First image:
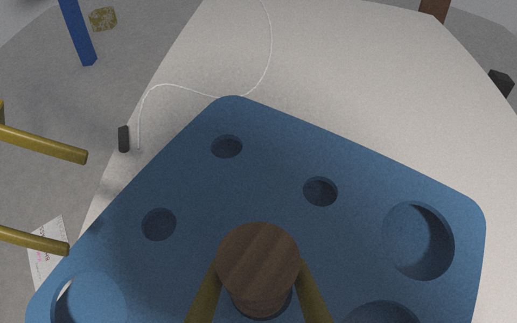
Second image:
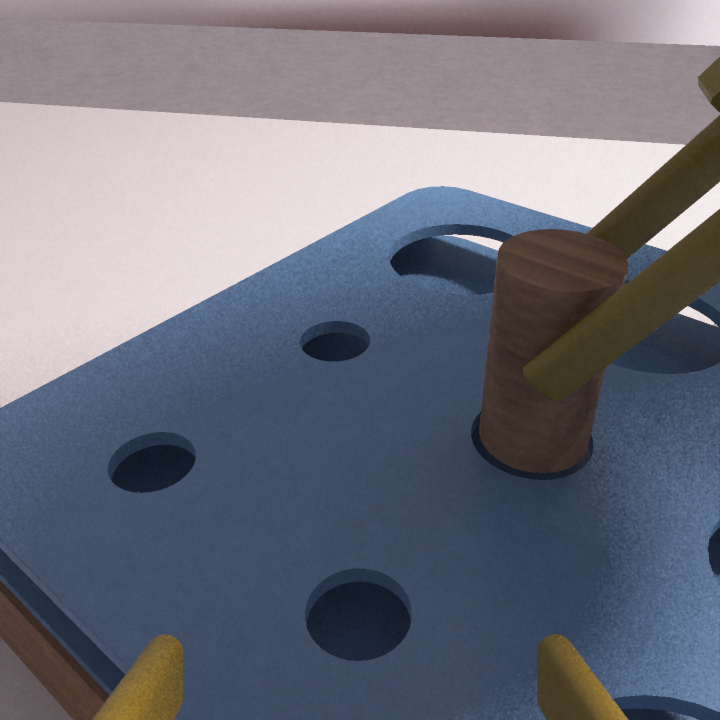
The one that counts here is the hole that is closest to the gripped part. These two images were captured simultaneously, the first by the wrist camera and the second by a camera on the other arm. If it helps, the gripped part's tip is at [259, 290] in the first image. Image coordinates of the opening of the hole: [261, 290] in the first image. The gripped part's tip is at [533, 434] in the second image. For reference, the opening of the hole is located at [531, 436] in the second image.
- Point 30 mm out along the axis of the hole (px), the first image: [261, 276]

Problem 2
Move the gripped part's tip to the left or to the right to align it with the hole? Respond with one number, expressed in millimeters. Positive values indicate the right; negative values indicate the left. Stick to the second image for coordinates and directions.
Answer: -0.3

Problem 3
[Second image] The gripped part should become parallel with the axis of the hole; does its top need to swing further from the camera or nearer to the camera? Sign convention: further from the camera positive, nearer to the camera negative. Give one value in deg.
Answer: 0.4

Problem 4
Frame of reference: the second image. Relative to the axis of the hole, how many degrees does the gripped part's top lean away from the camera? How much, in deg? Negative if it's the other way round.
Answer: -0.4
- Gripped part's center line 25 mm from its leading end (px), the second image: [545, 356]

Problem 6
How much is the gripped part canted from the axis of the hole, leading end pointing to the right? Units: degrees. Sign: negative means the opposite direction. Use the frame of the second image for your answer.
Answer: -0.1
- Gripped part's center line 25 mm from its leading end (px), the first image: [258, 278]
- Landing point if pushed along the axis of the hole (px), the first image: [259, 291]
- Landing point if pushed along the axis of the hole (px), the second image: [532, 439]

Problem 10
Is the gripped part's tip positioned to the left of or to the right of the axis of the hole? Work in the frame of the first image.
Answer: Left

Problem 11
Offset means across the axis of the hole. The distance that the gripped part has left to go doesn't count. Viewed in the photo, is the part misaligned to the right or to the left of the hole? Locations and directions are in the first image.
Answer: Left
